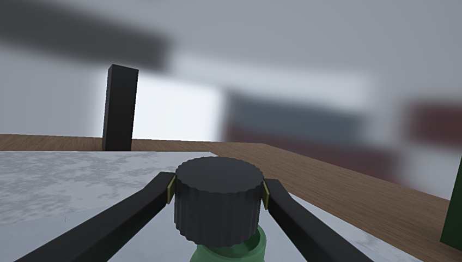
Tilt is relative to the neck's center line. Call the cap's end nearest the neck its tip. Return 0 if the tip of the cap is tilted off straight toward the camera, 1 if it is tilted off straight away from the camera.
1

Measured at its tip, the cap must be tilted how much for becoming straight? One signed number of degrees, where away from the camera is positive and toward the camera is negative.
-2°

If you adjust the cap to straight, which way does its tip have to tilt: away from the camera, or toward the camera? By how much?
Toward the camera, 2 degrees

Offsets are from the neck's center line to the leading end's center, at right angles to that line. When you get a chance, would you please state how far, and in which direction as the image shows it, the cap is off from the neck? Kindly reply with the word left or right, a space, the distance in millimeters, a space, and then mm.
left 10.7 mm

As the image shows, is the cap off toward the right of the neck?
No

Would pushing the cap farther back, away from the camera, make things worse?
No

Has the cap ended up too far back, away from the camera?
No

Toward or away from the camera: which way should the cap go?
Away from the camera
